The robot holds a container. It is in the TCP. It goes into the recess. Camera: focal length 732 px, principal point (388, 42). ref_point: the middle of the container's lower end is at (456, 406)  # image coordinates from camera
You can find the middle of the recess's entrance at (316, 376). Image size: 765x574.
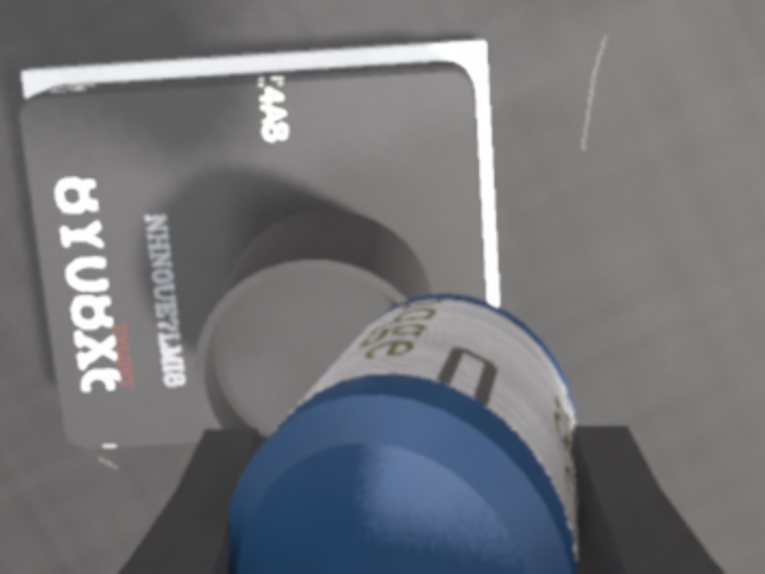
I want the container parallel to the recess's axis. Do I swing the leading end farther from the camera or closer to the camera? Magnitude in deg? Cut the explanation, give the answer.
Closer, 11 degrees
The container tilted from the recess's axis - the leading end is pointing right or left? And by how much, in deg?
Right, 14 degrees
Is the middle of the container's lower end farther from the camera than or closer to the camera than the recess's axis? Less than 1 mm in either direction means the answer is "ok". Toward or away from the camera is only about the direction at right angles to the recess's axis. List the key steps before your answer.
Leading end at (456, 406), recess at (316, 376)
Gap along the axis ≈ 28.0 mm
Pushed straight in, it lands at (441, 275)
Its miss has a component of 110.1 px closer to the camera
Scale that way ≈ 6.91 px/mm
Offset = 110.1 / 6.91 = 15.9 mm
So: Closer
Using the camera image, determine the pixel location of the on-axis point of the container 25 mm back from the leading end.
(394, 568)
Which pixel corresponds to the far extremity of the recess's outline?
(310, 478)
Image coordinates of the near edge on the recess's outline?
(322, 269)
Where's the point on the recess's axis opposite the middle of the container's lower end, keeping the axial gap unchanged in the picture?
(282, 541)
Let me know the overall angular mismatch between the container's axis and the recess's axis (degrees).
18 degrees
